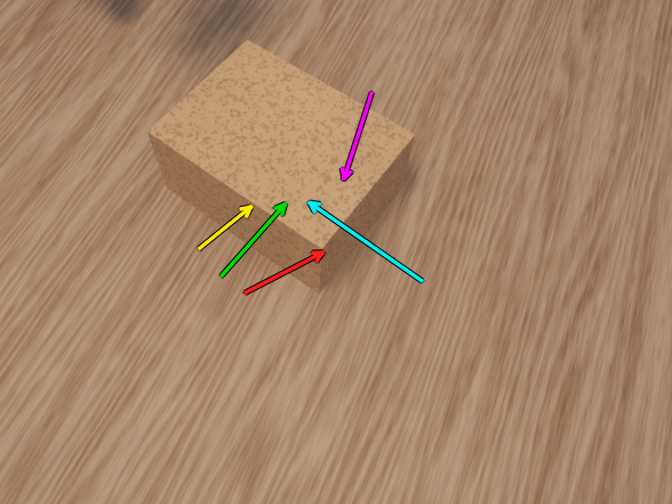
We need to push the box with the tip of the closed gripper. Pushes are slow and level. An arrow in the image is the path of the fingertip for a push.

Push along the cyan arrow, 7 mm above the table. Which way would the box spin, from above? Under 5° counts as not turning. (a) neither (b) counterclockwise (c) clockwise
a

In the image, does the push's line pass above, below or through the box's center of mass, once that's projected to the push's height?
Through it

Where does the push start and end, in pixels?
From (421, 280) to (309, 202)
